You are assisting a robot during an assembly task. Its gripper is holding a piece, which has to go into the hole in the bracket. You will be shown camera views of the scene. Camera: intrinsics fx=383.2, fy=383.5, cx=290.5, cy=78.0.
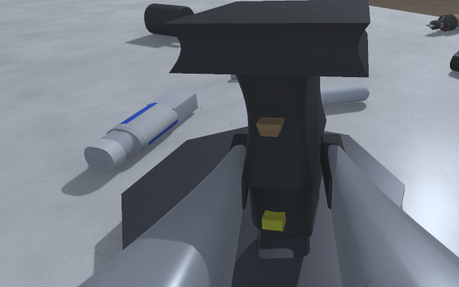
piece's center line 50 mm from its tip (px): (287, 65)
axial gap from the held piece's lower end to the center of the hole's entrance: 10.6 mm

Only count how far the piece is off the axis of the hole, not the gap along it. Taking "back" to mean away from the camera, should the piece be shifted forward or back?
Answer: back

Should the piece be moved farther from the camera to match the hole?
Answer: Yes
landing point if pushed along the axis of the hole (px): (293, 240)

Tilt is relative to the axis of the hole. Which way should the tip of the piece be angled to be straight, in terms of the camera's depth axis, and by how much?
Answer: Away from the camera, 6°

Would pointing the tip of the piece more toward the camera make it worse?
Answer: Yes
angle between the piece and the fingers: 91°
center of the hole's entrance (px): (283, 229)
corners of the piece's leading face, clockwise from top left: (277, 194), (318, 198), (310, 239), (262, 234)

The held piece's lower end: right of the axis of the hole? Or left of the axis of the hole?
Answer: right

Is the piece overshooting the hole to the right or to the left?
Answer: right

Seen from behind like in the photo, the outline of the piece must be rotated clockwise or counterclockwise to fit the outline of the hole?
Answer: counterclockwise

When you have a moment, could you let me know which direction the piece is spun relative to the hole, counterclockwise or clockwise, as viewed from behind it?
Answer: Clockwise

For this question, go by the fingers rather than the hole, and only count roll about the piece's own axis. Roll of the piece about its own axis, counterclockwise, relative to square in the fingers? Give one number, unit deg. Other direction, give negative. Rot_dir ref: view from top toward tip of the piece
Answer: -11
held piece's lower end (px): (292, 215)
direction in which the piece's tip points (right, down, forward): [0.03, 0.96, 0.28]

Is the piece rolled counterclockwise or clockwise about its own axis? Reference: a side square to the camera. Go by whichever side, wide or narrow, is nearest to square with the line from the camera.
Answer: clockwise
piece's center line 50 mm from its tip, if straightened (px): (287, 70)
